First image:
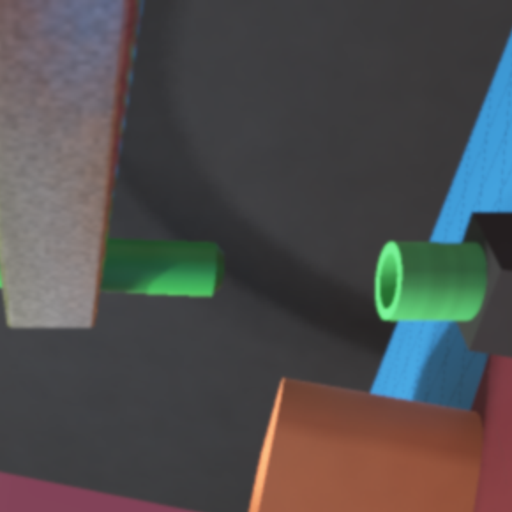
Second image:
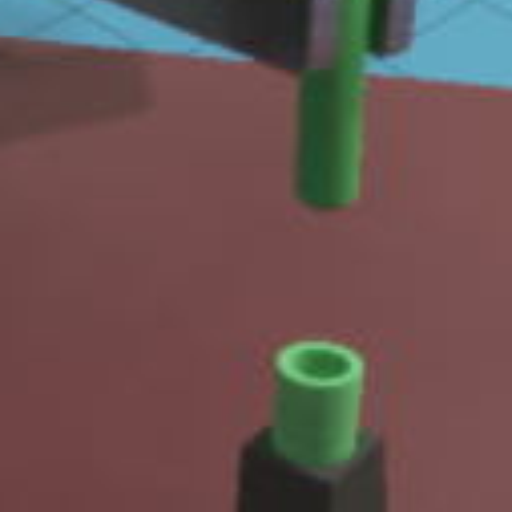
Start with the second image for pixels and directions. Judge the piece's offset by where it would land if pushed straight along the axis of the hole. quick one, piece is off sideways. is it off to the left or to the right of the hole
to the left
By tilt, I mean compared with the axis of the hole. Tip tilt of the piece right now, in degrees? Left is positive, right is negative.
-2.0°
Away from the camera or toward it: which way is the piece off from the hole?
toward
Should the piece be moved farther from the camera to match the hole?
Yes
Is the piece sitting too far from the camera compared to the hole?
No
